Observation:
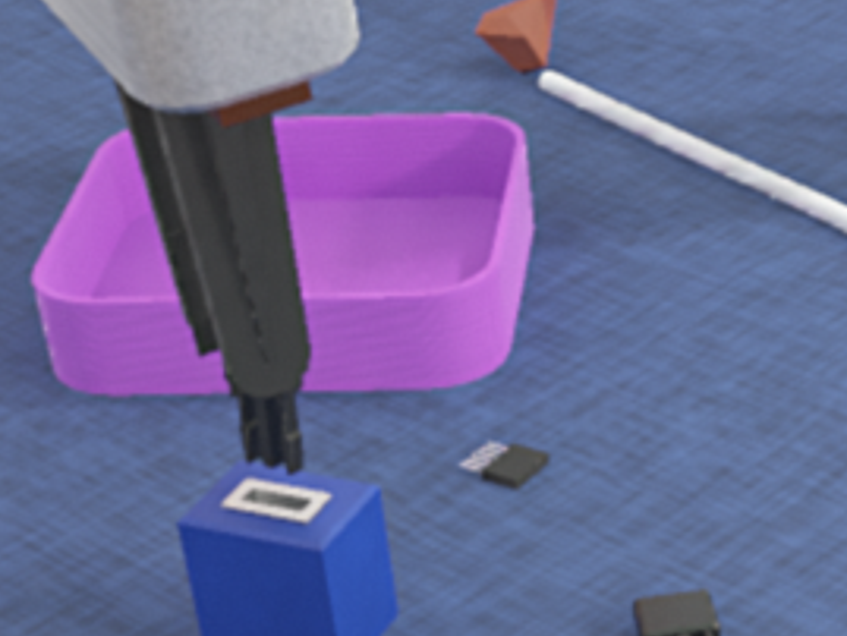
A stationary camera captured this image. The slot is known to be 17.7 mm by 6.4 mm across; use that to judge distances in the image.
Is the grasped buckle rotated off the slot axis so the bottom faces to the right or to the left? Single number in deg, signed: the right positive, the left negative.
-3
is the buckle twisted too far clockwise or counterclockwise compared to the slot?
clockwise
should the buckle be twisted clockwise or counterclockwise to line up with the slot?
counterclockwise
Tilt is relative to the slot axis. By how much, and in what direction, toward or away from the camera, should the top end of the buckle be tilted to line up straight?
5° toward the camera
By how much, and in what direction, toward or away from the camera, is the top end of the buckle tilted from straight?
5° away from the camera
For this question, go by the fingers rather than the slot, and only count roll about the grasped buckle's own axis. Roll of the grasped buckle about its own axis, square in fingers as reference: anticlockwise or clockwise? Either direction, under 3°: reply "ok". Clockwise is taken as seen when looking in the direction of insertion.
anticlockwise
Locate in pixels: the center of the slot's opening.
(276, 499)
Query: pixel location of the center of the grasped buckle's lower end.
(274, 465)
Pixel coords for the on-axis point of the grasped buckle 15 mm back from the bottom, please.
(267, 409)
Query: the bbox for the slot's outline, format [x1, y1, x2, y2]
[241, 488, 312, 511]
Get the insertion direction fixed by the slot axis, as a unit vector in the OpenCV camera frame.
[0.03, 0.79, 0.61]
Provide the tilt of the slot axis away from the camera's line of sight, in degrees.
58°
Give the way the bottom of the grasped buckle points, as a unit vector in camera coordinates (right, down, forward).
[0.00, 0.85, 0.53]
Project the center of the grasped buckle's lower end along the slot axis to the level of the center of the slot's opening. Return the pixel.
(280, 496)
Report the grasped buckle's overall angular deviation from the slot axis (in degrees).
6°
